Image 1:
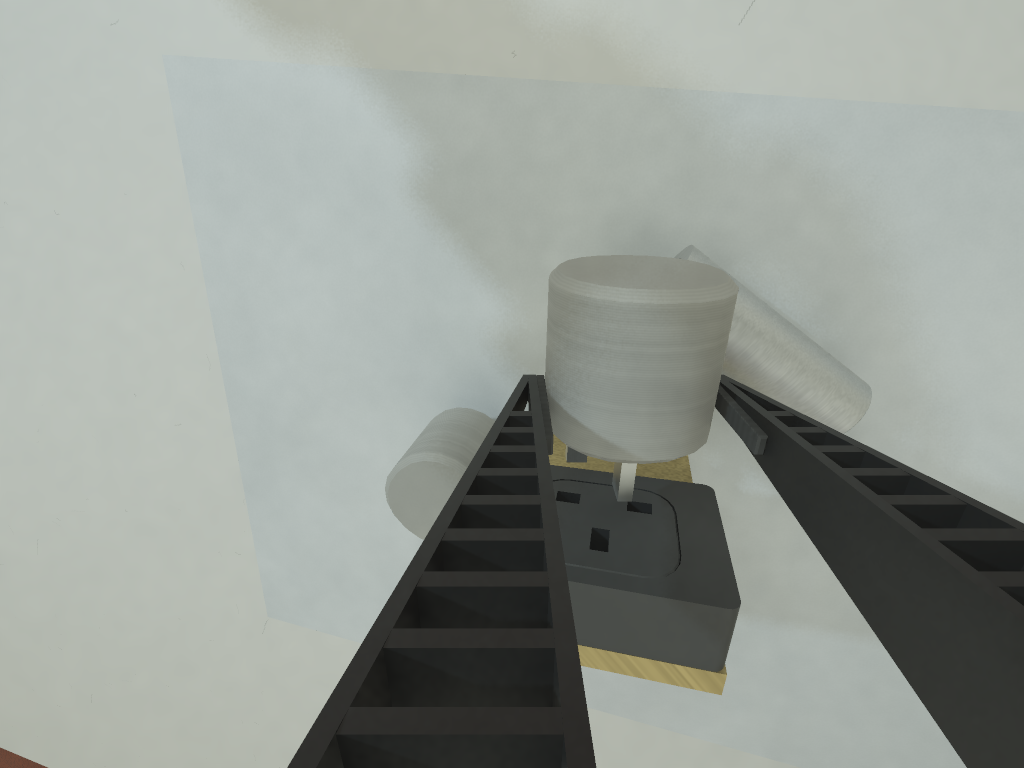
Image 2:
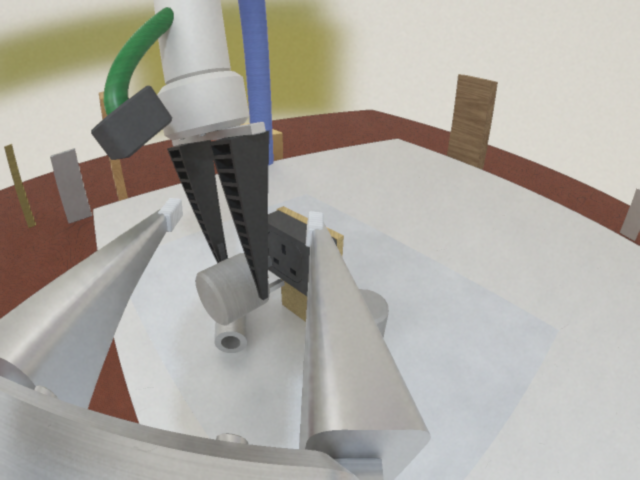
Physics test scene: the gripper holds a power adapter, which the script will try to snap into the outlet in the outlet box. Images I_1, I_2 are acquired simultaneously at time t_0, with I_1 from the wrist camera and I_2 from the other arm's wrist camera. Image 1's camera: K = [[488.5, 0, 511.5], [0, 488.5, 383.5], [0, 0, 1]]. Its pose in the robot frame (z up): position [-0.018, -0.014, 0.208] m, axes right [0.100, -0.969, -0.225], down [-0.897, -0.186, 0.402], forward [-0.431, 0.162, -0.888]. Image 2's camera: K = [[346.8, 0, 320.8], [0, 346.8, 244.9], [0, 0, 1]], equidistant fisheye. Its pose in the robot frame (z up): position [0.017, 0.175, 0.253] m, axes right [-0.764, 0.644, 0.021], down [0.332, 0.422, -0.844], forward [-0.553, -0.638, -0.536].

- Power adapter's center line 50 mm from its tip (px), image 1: [635, 316]
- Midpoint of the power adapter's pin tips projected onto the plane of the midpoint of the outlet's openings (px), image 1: [613, 507]
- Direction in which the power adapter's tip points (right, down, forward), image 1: [-0.01, 0.91, 0.42]
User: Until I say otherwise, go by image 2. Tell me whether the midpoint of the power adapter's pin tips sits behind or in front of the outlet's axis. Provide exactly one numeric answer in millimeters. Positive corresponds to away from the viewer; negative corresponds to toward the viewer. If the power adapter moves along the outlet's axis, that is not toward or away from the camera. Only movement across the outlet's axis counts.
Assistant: 7.4
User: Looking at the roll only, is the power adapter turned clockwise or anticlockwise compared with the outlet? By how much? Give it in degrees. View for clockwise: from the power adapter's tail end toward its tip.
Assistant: Anticlockwise, 13°
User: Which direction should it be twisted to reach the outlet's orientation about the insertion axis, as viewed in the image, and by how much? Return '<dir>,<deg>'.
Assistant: clockwise,13
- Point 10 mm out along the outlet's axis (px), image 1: [604, 494]
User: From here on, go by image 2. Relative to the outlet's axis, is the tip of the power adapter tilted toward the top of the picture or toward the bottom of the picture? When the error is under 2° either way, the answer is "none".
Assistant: none
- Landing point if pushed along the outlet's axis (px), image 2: [281, 262]
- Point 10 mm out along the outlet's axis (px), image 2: [274, 261]
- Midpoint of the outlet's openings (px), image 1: [601, 522]
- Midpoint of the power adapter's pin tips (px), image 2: [272, 268]
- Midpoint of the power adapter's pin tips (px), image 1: [616, 478]
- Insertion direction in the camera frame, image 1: [0.00, 0.91, 0.41]
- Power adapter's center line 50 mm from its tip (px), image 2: [221, 293]
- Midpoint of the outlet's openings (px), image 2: [284, 257]
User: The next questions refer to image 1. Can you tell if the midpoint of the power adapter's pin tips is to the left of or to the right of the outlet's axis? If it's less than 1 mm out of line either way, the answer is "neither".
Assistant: Right
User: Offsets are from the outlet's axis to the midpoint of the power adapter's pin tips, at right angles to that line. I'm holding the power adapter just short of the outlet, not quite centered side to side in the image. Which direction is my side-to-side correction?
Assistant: Leftward.
